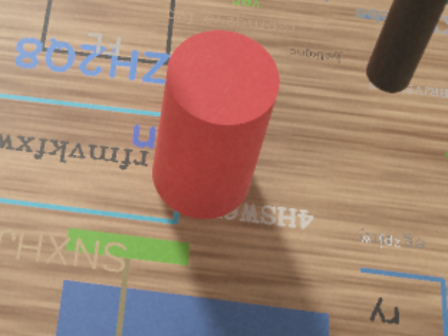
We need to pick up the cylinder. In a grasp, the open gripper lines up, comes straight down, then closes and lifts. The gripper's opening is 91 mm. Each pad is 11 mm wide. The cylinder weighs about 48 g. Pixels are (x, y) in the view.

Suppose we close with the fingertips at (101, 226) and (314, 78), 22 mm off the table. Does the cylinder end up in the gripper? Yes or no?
Yes
